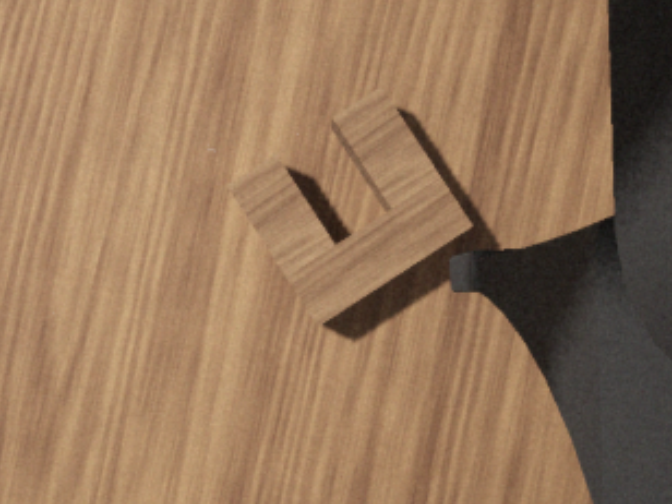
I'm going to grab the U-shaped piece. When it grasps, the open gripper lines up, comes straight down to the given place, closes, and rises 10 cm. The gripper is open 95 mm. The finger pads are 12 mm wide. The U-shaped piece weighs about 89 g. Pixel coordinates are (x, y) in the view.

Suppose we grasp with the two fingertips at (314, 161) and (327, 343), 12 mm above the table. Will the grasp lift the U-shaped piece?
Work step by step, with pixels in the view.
Way in: clear.
The fingers overlap it by 13 mm from their tips.
Width at the pads: 47 mm
Once gripped, the pads press on it about 20° from head-on.
Weight: about 89 g
Center of mass: (353, 216), 29 mm horizontally from the middle of where it's gripped
The pads can hold that.
Answer: Yes
